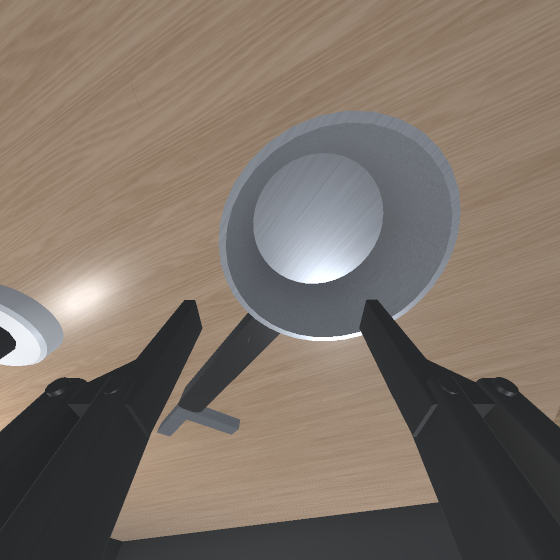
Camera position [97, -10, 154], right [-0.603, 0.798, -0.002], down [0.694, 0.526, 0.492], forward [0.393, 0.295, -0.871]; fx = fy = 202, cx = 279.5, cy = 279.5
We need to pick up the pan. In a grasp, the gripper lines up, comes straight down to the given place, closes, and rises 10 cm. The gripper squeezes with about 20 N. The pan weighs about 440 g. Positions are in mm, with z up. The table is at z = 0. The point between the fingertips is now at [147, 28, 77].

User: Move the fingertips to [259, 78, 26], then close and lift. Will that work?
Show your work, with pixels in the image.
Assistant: Open fingertips: [213, 375] and [292, 375]
Their height above the table: 26 mm
Way in: a finger hits the pan at [201, 411].
Answer: No

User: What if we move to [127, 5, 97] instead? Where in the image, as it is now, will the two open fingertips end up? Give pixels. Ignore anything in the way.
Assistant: [141, 284] and [383, 284]

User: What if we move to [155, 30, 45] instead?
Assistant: [214, 292] and [337, 292]

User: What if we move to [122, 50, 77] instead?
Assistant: [266, 303] and [435, 303]

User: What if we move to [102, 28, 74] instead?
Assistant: [250, 242] and [441, 241]
